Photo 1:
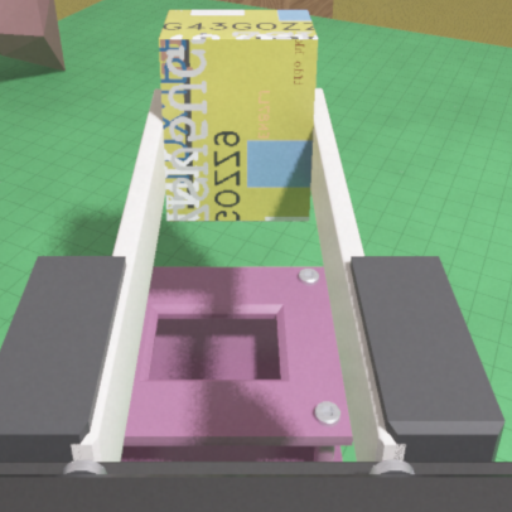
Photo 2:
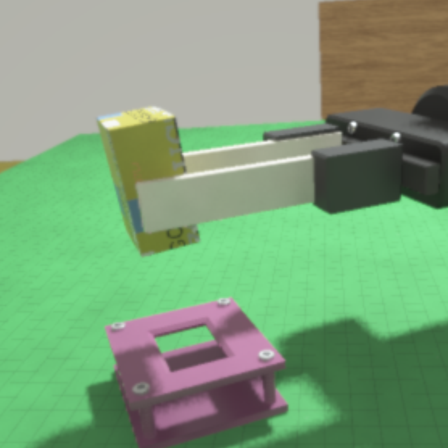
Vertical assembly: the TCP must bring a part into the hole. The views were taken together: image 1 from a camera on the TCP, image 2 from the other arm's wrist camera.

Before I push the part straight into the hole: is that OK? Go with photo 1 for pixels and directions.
Not yet. Tilt the part's tail end 4 degrees nearer to the camera, pivoting on its leading end. Move the part 6.2 mm to the left and 3.0 mm nearer to the camera. Then slide it straight in.
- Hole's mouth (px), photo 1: (215, 340)
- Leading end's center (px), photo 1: (238, 197)
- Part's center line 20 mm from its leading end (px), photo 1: (238, 124)
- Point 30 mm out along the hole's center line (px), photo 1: (214, 253)
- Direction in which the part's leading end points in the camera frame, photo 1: [0.00, 0.92, 0.38]
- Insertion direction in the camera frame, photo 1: [0.00, 0.89, 0.45]
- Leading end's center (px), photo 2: (161, 236)
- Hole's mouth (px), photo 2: (188, 342)
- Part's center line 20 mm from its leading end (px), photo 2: (149, 186)
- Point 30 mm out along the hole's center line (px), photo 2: (178, 276)
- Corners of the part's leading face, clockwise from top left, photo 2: (126, 231), (179, 218), (201, 242), (141, 258)
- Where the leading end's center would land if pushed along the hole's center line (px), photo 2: (178, 338)
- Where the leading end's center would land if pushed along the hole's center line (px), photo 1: (238, 331)
